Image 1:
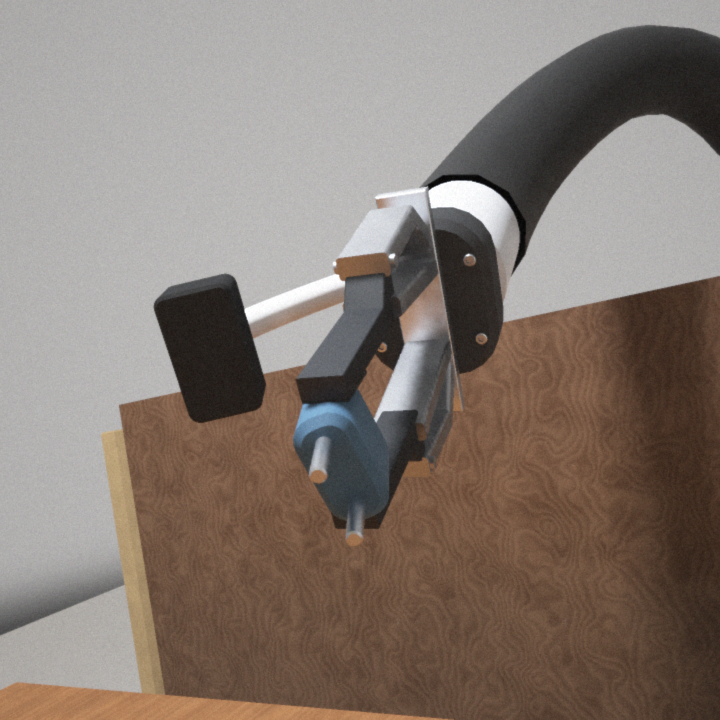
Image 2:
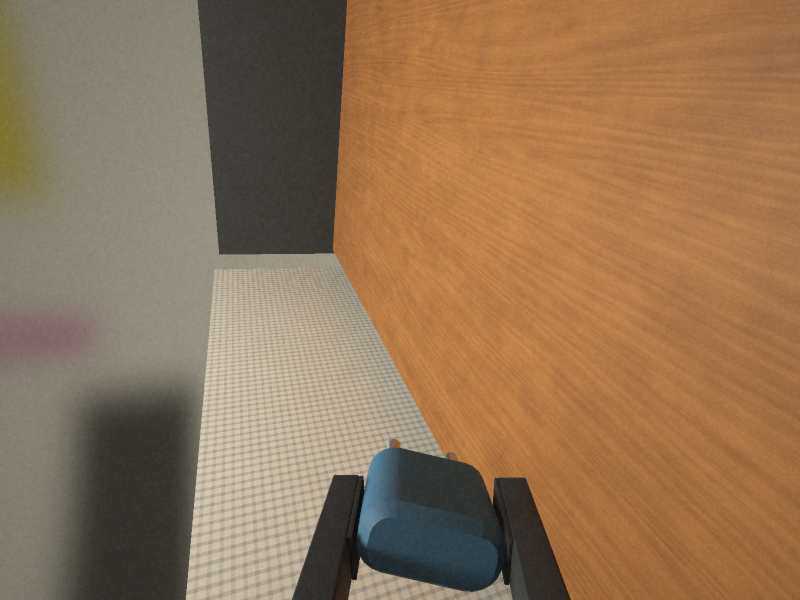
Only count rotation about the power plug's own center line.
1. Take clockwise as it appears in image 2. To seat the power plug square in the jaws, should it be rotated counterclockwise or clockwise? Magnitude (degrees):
counterclockwise, 15 degrees

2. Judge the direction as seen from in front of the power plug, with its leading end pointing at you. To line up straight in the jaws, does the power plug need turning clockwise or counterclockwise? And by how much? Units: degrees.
clockwise, 15 degrees

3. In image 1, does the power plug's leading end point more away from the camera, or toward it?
toward

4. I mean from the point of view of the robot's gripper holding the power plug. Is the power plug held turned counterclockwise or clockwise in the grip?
clockwise
